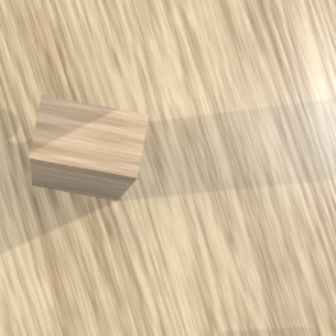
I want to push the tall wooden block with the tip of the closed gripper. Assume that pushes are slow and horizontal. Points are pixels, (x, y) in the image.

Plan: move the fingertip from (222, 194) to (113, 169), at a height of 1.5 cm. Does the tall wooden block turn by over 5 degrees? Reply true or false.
false
